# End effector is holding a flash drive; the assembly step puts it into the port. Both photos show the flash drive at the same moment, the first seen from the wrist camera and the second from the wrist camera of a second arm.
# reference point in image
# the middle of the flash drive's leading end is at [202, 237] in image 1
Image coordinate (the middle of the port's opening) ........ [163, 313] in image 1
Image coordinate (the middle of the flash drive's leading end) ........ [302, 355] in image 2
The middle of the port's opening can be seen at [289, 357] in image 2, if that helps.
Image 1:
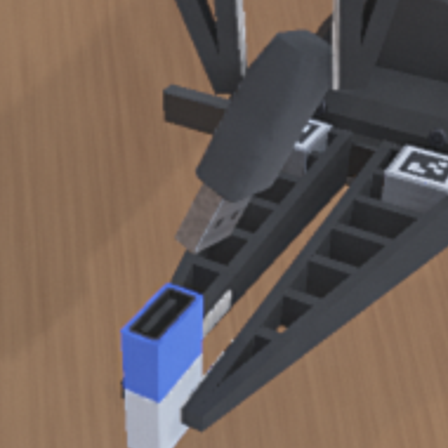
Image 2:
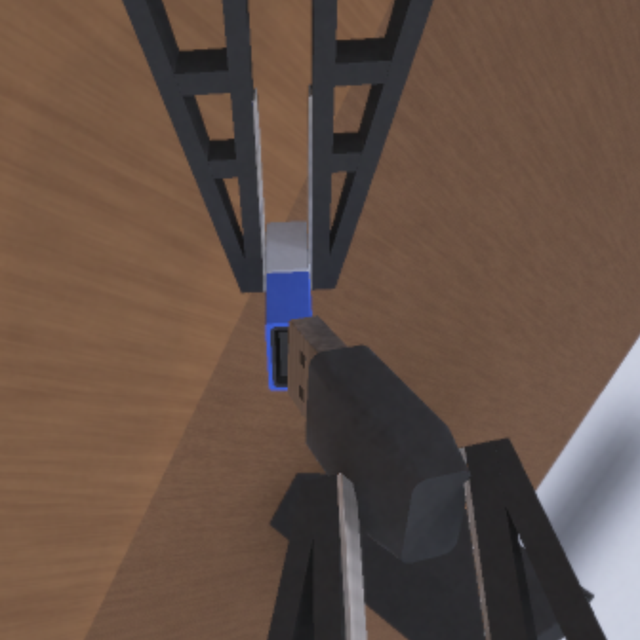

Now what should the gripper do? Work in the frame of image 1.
Tilt the flash drive's back end 24 degrees to the left, pivoting on its leading end. Roll it 5 degrees anticlockwise, as seen from its back end. Move the flash drive 7 mm to the left and 8 mm nearer to the camera. Then guide it straight in.
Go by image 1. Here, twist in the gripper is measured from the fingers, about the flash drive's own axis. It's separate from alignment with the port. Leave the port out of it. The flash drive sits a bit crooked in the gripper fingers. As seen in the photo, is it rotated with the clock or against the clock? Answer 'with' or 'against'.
with
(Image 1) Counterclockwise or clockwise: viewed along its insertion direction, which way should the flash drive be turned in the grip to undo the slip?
It should be turned counterclockwise in the grip.
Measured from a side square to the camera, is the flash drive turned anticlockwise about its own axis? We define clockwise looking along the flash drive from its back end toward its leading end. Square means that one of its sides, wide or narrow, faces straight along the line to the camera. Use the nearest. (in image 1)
no
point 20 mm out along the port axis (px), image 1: [161, 213]
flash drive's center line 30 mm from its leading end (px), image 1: [285, 84]
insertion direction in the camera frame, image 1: [-0.04, 0.79, 0.61]
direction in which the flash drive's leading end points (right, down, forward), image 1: [-0.44, 0.73, 0.52]
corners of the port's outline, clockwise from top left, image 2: [273, 329], [304, 328], [304, 383], [276, 384]
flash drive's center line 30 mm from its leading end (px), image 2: [402, 478]
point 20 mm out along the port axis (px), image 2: [292, 451]
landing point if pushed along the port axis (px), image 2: [300, 309]
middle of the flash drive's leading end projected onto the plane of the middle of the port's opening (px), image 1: [201, 285]
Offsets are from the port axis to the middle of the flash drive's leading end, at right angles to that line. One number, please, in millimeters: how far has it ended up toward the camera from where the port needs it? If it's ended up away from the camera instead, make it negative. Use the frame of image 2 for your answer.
+10 mm
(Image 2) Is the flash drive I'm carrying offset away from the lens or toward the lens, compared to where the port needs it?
It's offset toward the lens.
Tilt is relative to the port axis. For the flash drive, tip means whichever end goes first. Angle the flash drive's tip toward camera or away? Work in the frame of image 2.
toward
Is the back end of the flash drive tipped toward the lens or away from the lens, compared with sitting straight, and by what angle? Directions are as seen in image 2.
Toward the lens, 13°
